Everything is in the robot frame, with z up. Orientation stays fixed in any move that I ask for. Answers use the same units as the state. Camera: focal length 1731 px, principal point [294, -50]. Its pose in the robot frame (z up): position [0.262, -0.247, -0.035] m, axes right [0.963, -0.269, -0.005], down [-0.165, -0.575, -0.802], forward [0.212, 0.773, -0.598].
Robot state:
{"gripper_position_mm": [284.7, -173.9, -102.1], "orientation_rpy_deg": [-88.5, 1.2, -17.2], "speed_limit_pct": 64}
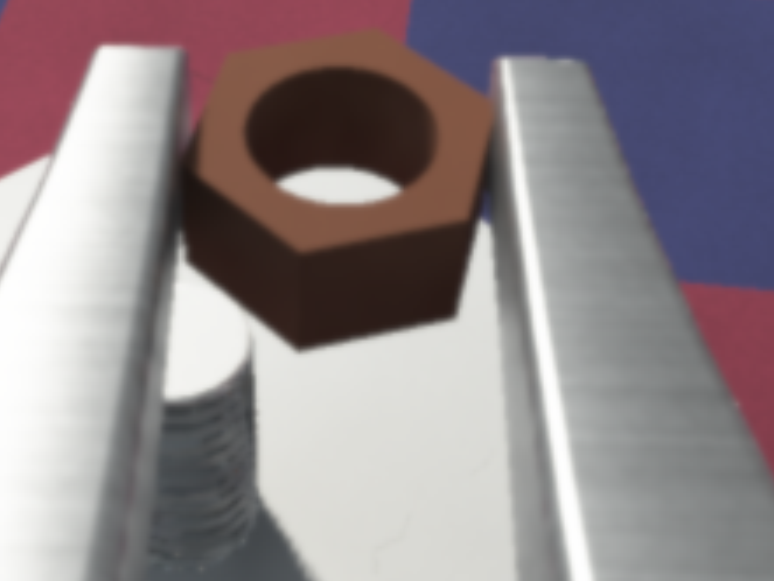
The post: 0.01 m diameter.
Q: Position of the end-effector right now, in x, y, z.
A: [284.7, -173.9, -102.1]
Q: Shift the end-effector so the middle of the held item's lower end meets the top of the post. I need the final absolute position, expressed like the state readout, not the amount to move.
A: [275.2, -170.9, -111.6]
